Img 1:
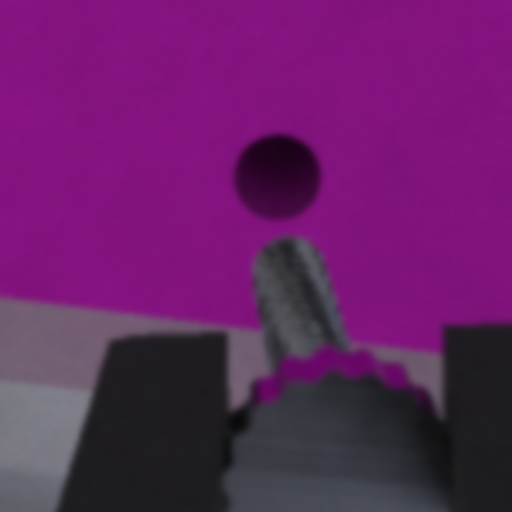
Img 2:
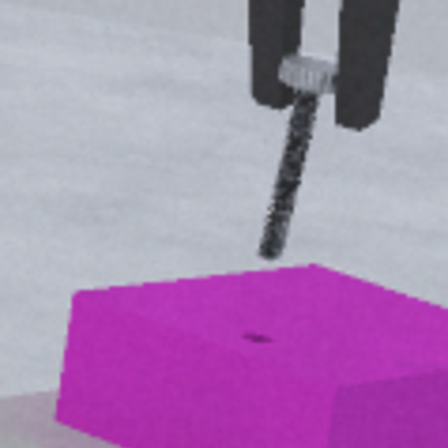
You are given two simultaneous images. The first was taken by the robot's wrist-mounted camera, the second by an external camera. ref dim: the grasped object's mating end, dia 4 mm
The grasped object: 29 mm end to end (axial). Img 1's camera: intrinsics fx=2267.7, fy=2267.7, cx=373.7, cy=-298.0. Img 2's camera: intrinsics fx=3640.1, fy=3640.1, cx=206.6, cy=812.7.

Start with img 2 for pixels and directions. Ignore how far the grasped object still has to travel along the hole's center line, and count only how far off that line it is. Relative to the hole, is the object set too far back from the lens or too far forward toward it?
Too far forward toward the lens, 1.7 mm.
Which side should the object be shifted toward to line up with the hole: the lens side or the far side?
the far side
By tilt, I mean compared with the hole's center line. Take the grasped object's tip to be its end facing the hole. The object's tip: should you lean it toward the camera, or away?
toward
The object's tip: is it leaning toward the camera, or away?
away
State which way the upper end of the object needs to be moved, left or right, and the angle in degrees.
Left, 4 degrees
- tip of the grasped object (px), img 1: (288, 270)
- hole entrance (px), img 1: (277, 177)
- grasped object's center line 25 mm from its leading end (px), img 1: (331, 446)
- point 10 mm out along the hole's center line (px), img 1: (276, 226)
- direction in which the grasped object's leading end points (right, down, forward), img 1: [-0.11, -0.05, 0.99]
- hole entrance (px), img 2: (257, 338)
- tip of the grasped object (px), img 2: (269, 258)
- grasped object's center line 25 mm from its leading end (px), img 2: (308, 93)
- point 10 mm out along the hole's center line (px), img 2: (268, 273)
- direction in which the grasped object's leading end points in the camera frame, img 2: [-0.22, 0.90, 0.39]
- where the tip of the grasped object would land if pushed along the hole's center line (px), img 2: (255, 340)
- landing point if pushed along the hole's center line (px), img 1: (288, 204)
